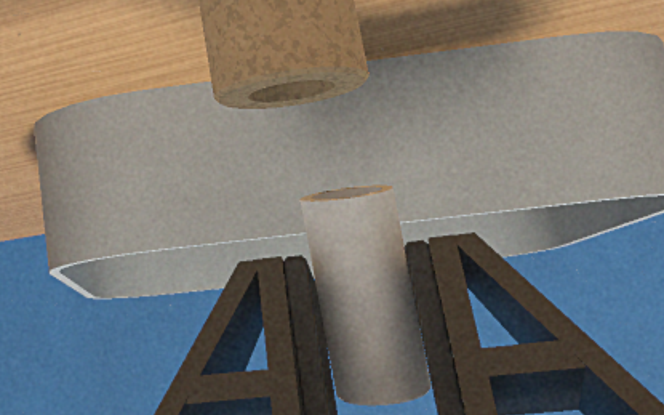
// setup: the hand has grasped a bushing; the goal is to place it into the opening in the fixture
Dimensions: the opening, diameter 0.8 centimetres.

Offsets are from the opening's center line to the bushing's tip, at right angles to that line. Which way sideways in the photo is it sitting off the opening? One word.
right
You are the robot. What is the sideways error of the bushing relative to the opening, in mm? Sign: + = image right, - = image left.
+3.0 mm
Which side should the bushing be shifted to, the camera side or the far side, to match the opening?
The far side, 7.9 mm.
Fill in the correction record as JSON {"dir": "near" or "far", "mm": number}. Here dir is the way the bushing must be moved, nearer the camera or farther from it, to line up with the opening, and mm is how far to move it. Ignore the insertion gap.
{"dir": "far", "mm": 7.9}
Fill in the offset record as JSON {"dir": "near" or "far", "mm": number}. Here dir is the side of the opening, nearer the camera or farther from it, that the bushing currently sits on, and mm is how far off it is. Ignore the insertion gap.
{"dir": "near", "mm": 7.9}
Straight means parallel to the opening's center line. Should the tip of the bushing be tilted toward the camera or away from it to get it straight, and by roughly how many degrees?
Away from the camera, 14°
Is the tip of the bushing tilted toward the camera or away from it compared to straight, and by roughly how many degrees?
Toward the camera, 14°
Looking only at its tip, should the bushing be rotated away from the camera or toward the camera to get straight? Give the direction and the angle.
Away from the camera, 14°
